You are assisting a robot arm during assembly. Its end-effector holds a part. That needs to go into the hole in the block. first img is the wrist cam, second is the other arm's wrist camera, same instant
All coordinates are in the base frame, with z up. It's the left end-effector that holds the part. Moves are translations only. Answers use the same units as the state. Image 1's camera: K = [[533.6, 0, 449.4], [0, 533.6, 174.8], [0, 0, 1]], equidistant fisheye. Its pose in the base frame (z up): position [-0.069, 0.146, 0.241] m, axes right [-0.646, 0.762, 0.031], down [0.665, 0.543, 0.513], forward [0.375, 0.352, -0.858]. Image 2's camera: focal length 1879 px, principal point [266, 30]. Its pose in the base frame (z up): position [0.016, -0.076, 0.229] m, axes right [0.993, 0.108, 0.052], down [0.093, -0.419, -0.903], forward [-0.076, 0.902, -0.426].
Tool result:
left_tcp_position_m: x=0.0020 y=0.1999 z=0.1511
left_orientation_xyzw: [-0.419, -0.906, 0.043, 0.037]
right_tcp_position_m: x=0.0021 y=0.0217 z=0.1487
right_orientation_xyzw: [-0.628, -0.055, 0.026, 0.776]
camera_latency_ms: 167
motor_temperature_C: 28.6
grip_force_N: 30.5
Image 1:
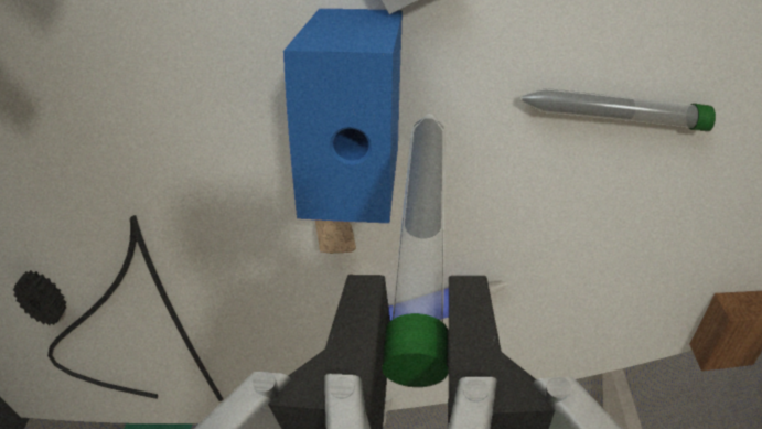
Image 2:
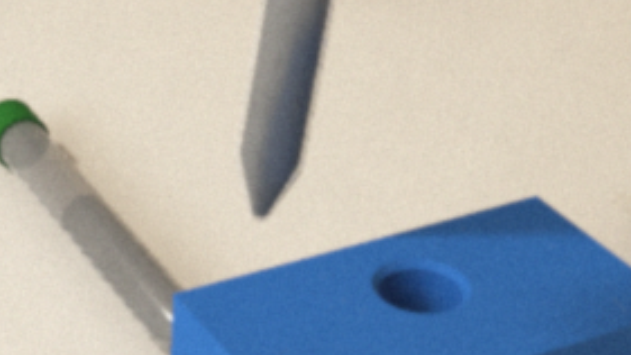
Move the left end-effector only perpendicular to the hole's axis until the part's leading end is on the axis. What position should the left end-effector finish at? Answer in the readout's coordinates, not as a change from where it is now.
x=0.0299 y=0.1846 z=0.1511
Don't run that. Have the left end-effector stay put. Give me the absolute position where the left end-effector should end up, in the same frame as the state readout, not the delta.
x=0.0020 y=0.1999 z=0.1511
